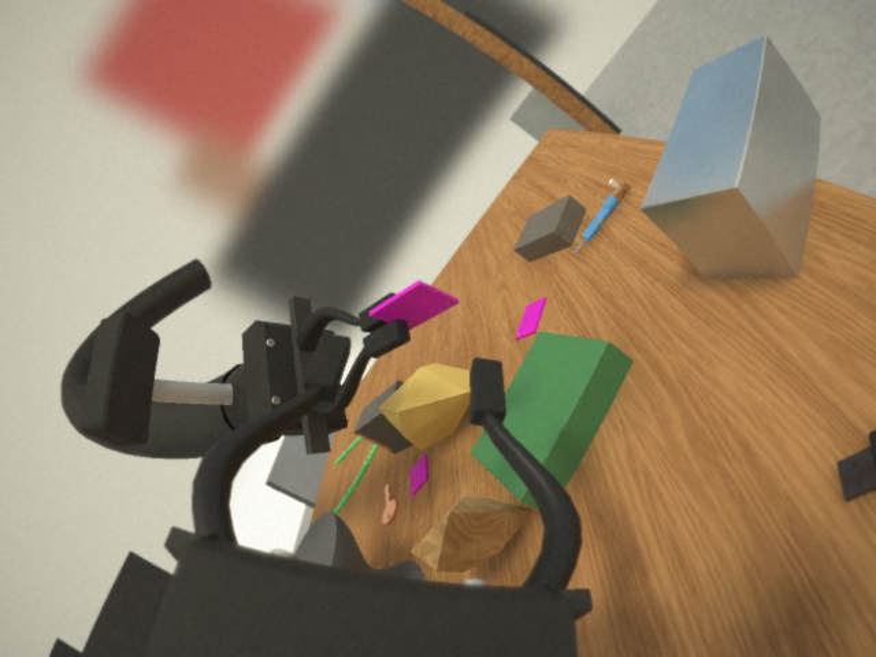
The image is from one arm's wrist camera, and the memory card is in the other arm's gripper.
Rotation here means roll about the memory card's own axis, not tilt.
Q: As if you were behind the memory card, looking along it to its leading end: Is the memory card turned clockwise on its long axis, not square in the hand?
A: No

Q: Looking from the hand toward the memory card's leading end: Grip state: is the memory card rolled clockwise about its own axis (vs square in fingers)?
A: No
